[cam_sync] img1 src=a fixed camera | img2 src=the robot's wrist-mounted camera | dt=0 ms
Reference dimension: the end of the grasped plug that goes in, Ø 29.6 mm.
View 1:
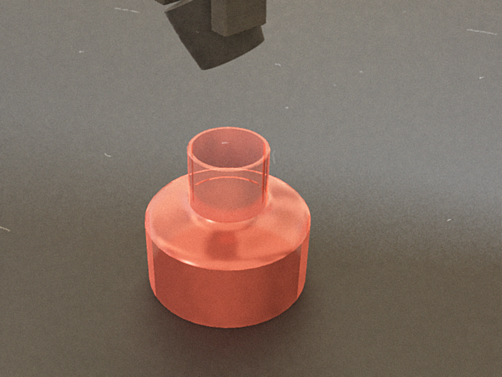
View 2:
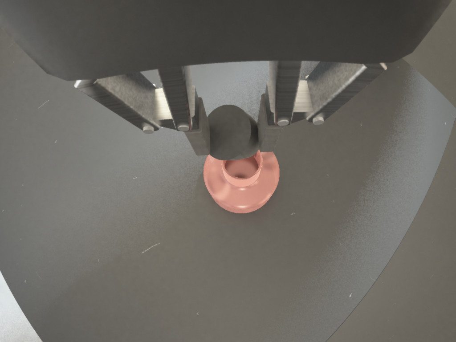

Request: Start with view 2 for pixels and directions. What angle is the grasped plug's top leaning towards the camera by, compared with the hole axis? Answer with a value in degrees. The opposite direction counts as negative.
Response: 15
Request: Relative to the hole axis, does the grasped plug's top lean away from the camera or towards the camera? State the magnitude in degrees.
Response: Towards, 15°
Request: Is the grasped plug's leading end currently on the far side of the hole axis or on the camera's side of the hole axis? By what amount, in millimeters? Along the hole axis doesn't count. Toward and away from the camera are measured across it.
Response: Far side, 1 mm
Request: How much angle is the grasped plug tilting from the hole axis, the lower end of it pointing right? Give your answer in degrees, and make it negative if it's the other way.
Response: 26
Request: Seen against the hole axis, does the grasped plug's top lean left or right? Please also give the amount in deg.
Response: Left, 26°
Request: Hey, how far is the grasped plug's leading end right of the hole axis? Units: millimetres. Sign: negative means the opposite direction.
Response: 1
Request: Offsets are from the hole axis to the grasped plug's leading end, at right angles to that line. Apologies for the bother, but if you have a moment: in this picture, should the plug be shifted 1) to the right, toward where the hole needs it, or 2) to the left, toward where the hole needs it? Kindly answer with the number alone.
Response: 2
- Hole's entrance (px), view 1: (228, 147)
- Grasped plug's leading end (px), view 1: (232, 53)
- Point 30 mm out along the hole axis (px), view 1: (229, 79)
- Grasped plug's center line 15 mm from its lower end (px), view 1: (214, 15)
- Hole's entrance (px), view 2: (241, 159)
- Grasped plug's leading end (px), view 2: (243, 138)
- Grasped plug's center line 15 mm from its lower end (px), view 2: (232, 134)
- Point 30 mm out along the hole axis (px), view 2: (242, 145)
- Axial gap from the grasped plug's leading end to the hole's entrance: 40 mm
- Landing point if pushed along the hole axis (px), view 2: (243, 158)
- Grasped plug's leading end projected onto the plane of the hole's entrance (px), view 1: (231, 148)
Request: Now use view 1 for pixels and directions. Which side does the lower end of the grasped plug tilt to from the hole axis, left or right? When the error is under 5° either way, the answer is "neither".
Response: Right
